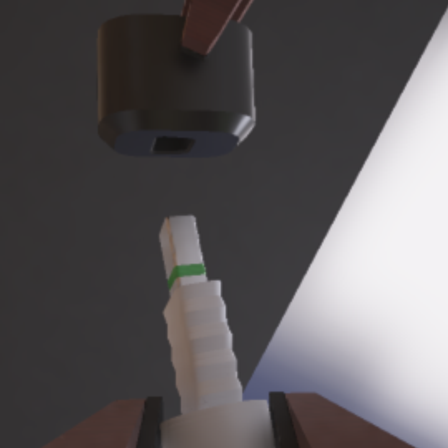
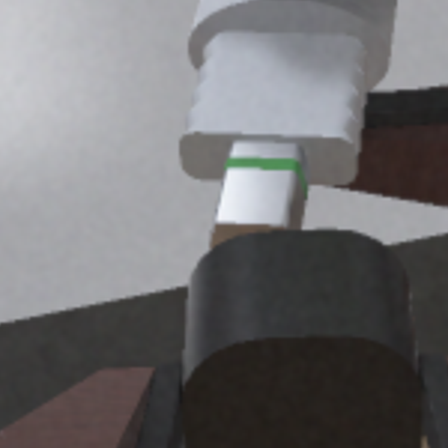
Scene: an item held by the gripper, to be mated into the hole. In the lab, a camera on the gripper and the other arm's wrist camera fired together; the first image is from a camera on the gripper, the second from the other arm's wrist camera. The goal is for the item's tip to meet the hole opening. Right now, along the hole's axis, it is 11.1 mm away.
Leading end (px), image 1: [176, 224]
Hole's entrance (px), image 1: [172, 146]
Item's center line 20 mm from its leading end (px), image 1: [201, 354]
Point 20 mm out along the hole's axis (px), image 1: [176, 280]
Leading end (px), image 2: [251, 239]
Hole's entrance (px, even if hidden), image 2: [290, 320]
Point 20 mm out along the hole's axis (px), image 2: [287, 190]
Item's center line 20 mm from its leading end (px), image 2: [278, 105]
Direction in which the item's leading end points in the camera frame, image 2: [-0.09, 0.65, -0.75]
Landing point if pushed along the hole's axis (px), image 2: [250, 315]
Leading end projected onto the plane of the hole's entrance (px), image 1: [174, 152]
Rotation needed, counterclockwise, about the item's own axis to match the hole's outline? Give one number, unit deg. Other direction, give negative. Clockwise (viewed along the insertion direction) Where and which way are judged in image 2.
1
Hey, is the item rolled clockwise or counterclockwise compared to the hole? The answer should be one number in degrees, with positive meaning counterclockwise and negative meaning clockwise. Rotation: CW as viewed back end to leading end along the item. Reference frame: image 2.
-1
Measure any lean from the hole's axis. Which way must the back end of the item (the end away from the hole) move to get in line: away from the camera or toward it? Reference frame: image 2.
Away from the camera
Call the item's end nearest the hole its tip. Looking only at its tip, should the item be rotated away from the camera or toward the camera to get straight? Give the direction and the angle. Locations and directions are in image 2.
Toward the camera, 8°
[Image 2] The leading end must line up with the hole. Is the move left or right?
Right
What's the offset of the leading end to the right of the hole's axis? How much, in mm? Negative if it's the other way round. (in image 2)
-3.5
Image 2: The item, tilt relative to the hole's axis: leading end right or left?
Left
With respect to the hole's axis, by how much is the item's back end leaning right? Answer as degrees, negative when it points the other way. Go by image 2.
8
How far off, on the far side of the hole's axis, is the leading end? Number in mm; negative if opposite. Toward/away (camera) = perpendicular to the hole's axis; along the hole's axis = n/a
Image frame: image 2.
-0.6
